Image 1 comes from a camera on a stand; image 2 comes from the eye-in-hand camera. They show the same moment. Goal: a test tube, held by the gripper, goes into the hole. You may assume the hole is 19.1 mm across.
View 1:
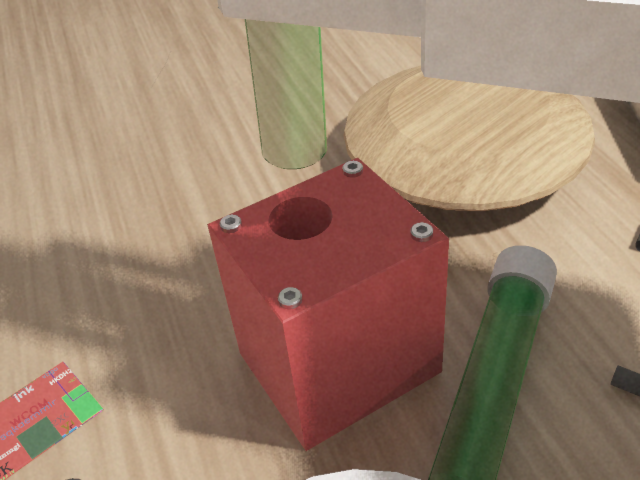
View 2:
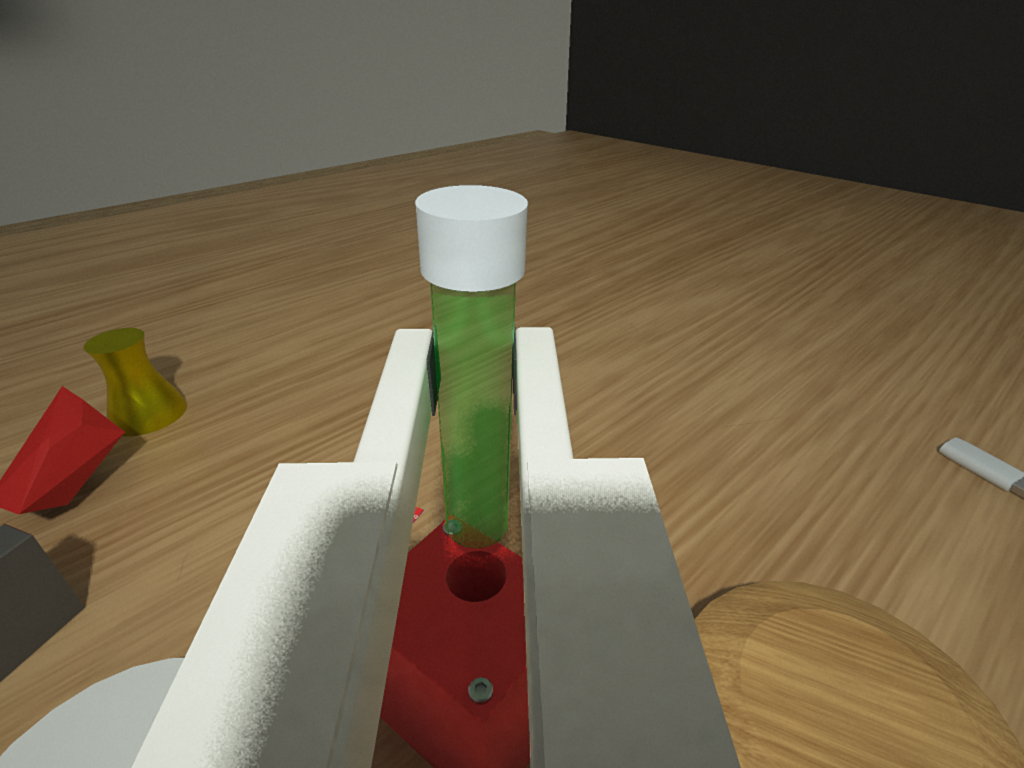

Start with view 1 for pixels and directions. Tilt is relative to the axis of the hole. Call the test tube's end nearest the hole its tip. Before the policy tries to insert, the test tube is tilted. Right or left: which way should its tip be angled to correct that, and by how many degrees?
Right, 2 degrees
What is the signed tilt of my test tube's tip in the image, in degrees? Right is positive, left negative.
-2°
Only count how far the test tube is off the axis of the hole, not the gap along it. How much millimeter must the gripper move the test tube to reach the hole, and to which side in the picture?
0.9 mm to the left
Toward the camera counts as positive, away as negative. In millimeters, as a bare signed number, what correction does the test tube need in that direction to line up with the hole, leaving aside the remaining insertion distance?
0.9
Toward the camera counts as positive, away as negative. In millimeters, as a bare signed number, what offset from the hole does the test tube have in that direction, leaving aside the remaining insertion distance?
-0.9
